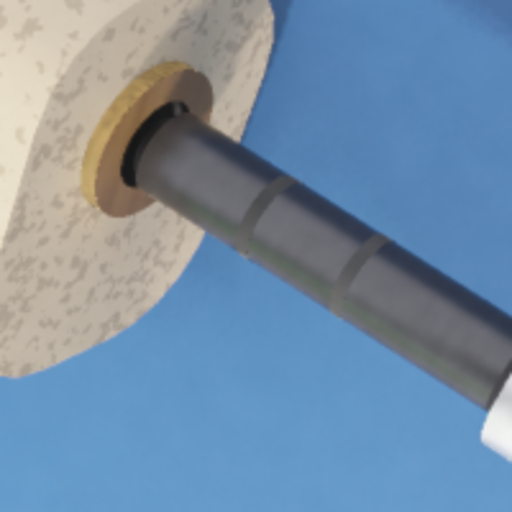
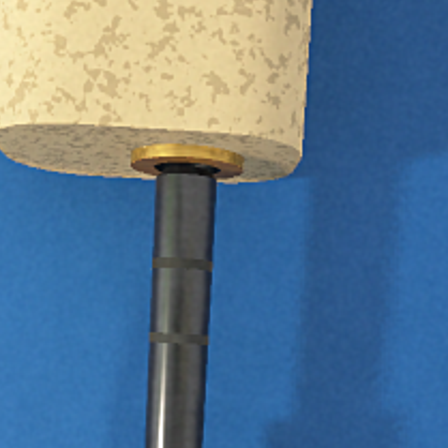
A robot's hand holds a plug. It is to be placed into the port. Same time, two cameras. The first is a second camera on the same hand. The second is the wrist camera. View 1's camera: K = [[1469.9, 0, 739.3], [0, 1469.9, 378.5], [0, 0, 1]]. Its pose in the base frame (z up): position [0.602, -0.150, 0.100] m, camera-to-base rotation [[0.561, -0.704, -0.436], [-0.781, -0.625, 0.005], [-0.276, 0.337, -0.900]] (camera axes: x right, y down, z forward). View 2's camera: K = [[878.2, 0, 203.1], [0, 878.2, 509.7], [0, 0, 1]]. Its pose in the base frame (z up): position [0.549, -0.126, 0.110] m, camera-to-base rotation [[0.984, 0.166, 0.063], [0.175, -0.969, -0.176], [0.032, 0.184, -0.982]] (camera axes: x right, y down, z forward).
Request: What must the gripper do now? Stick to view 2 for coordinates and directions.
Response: It's lined up and straight, so guide it straight in.
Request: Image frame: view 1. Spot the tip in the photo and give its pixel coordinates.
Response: (157, 145)
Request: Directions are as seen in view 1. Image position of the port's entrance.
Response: (155, 144)
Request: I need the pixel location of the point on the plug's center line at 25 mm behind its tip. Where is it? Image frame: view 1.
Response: (462, 340)
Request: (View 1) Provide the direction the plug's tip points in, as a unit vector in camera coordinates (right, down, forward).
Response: [-0.84, -0.53, 0.06]
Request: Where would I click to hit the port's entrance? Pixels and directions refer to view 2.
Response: (187, 168)
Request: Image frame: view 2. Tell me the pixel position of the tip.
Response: (186, 170)
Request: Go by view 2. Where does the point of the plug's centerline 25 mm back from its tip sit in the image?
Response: (175, 414)
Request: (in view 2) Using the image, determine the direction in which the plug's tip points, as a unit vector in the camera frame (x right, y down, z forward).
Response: [0.05, -0.98, -0.18]
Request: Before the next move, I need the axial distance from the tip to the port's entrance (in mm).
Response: 0.2 mm
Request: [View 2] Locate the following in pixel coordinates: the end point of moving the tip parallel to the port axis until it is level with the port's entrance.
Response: (187, 168)
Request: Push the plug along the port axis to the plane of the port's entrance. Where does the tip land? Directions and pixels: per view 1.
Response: (155, 144)
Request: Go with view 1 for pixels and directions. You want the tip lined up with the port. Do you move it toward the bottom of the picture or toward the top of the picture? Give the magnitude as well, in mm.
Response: 0.0 mm
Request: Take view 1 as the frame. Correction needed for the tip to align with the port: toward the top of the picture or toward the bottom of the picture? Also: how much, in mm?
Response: 0.0 mm
